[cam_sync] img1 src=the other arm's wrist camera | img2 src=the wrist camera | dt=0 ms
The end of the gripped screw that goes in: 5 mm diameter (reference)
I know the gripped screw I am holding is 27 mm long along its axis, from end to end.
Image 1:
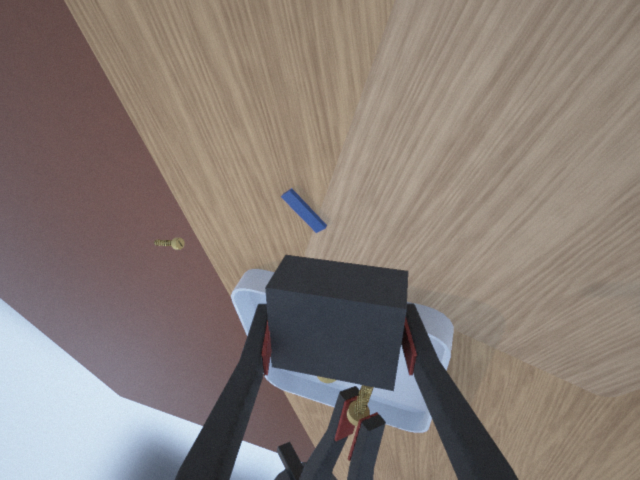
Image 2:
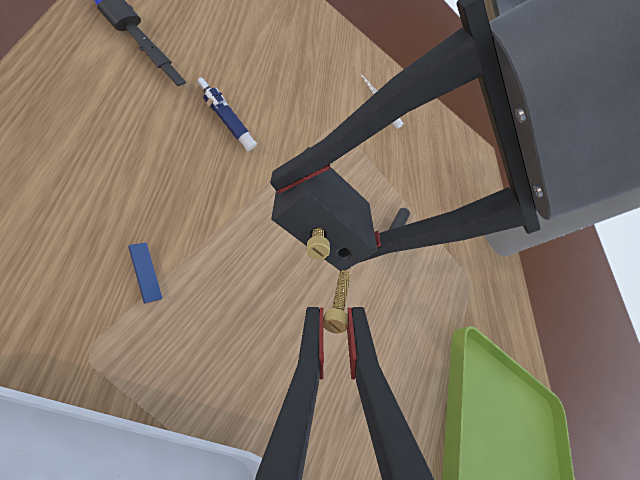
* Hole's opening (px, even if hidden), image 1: (370, 361)
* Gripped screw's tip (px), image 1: (368, 383)
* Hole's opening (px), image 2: (343, 254)
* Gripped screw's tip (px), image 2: (344, 274)
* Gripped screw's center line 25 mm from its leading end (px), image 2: (335, 321)
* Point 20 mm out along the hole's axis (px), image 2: (346, 287)
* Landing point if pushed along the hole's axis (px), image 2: (343, 254)
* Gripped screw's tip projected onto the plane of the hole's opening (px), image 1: (370, 361)
